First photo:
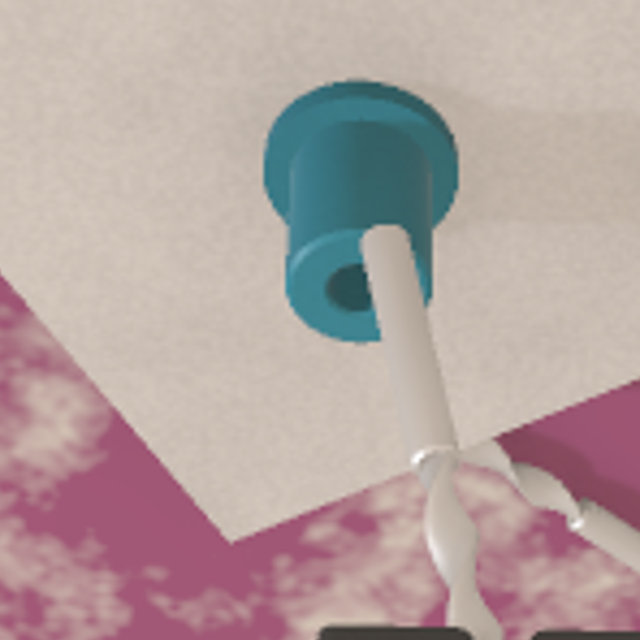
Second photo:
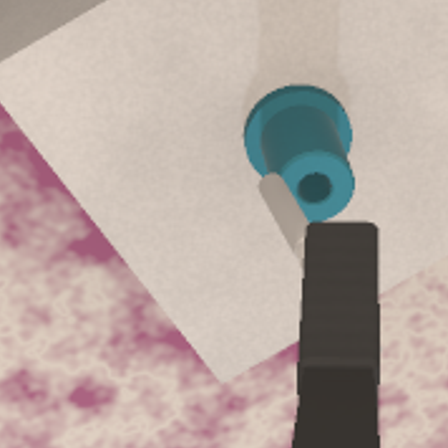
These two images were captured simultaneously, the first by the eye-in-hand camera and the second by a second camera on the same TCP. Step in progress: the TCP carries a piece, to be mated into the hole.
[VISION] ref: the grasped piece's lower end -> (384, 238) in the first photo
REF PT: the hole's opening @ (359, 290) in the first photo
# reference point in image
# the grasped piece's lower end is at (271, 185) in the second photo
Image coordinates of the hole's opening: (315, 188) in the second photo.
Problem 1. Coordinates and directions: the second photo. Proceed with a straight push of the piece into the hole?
Not yet. Tilt the piece's rear end 6 degrees left and 8 degrees to the far side, pivoting on its leading end. Move the piece 5.2 mm right and 3.2 mm to the far side. Then push it straight in.
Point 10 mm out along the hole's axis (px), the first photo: (357, 382)
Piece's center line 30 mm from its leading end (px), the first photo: (457, 553)
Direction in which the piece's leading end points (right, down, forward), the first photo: [-0.23, -0.73, 0.64]
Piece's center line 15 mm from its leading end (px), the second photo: (295, 228)
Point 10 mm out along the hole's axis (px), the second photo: (328, 228)
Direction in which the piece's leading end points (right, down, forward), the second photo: [-0.31, -0.36, 0.88]
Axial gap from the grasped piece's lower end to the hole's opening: 1.4 mm
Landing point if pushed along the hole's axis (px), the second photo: (269, 180)
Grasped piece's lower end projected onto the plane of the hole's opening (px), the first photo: (384, 226)

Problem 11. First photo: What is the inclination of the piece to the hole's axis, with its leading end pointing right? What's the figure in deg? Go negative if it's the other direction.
-9
